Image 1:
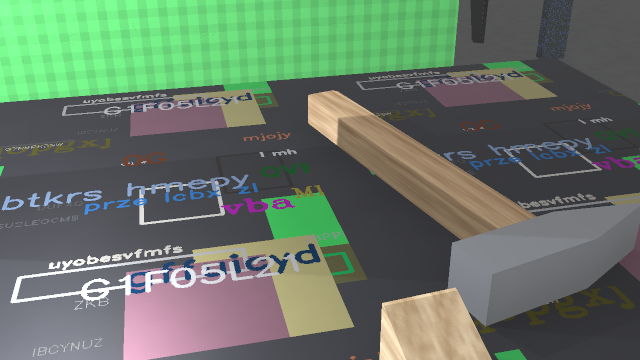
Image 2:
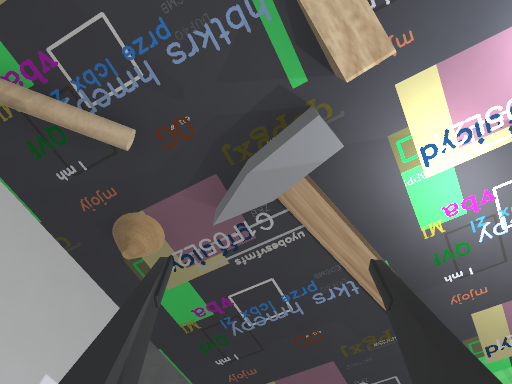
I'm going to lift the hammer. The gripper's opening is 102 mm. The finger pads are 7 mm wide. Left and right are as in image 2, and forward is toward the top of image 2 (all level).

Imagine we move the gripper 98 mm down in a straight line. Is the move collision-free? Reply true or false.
true
